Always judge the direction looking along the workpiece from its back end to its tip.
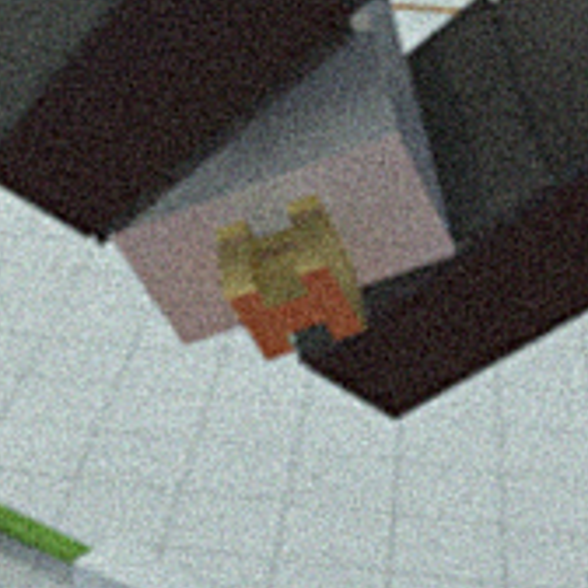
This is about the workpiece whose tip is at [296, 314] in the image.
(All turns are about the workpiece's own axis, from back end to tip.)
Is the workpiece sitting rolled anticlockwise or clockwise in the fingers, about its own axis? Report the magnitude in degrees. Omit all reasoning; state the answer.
23.2 deg anticlockwise
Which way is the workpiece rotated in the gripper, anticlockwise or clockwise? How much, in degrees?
23.2 deg anticlockwise
